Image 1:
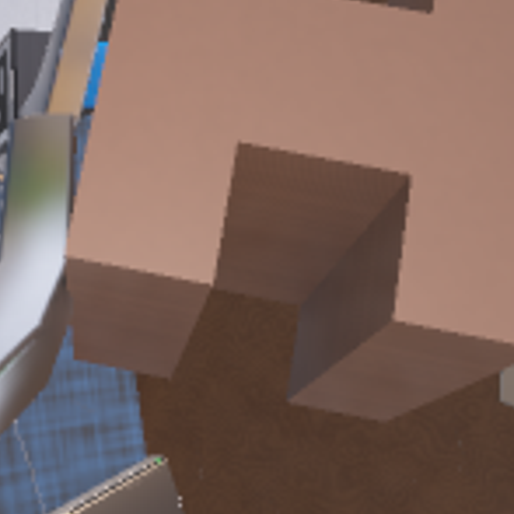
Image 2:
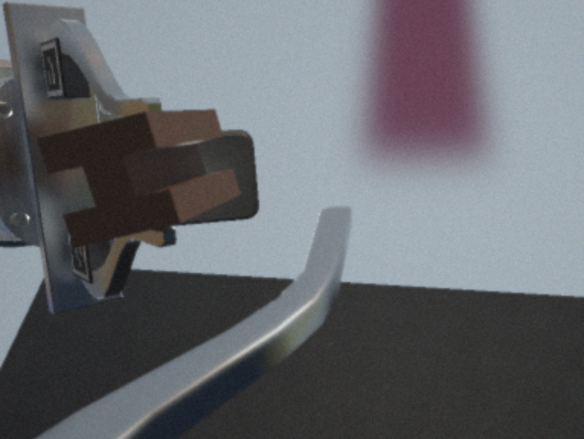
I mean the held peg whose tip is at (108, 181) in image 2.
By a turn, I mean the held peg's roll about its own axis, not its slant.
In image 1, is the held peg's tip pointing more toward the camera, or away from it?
away
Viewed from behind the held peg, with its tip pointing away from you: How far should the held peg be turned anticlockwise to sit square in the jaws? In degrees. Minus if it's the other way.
11
